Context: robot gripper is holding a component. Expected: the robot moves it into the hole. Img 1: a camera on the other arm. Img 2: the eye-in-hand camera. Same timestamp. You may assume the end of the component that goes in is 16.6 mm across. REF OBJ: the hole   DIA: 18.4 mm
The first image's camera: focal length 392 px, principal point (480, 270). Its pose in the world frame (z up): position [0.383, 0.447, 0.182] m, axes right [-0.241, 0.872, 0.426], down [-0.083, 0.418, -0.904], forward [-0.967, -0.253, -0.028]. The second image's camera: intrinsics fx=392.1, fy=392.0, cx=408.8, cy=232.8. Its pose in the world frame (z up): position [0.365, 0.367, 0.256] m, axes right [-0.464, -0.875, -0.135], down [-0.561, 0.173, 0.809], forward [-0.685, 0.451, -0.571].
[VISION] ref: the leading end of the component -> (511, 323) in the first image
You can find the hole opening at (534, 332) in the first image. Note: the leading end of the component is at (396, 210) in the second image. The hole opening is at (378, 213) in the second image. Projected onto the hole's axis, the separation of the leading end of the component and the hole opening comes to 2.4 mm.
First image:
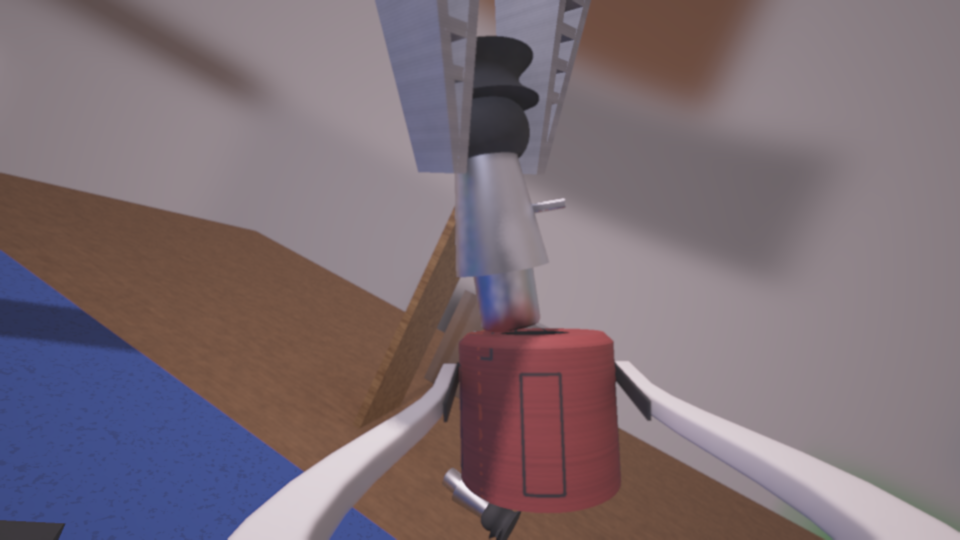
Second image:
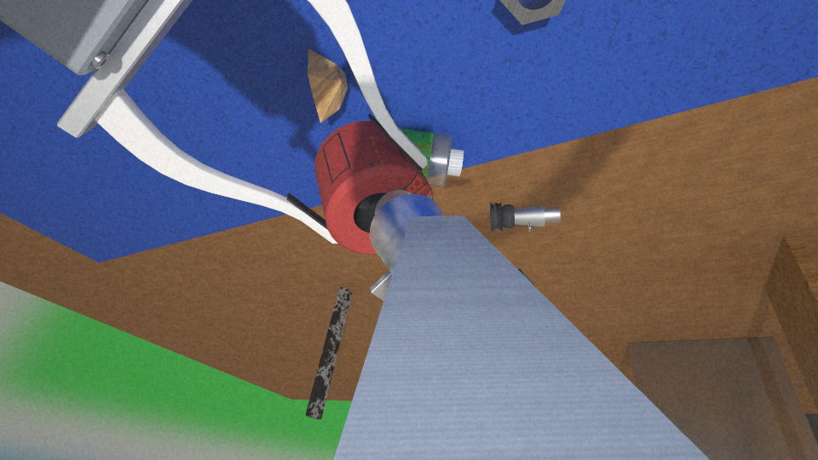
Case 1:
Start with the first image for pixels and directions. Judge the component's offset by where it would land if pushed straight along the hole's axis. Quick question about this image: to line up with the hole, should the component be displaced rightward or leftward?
It should be displaced rightward.
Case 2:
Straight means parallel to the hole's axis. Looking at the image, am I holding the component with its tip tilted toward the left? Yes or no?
No
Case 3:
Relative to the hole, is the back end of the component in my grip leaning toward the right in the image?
No
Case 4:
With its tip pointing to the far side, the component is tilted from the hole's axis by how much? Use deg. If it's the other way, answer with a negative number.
+10
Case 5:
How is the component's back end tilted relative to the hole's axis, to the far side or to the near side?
near side
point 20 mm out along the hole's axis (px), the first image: (531, 258)
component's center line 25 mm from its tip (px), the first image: (497, 234)
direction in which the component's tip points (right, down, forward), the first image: [0.16, 0.98, 0.07]
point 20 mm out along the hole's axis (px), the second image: (392, 250)
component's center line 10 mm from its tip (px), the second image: (404, 222)
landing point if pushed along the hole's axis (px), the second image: (395, 206)
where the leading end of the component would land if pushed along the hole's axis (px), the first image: (511, 332)
